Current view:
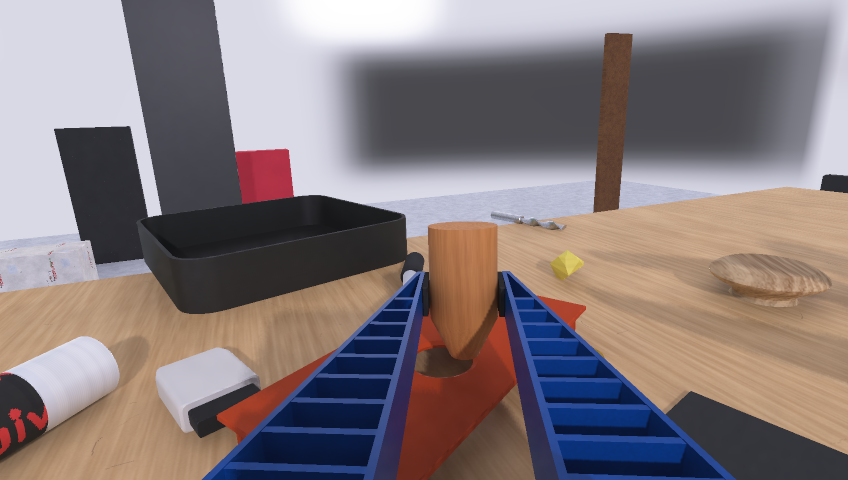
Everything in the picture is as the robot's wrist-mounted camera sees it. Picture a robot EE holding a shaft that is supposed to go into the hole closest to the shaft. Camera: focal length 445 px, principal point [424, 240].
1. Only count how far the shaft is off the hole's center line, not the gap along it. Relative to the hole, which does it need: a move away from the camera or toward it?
away

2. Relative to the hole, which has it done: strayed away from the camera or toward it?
toward

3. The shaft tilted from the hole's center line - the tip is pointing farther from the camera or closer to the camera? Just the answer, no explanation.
Closer
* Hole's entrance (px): [441, 357]
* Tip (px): [464, 354]
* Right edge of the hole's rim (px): [473, 357]
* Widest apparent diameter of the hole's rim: 62 px
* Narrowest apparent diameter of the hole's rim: 32 px
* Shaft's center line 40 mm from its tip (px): [462, 248]
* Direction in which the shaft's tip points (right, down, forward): [0.03, 0.99, 0.16]
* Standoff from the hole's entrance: 6.7 mm
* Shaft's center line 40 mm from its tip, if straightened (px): [463, 250]
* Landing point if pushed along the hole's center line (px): [464, 370]
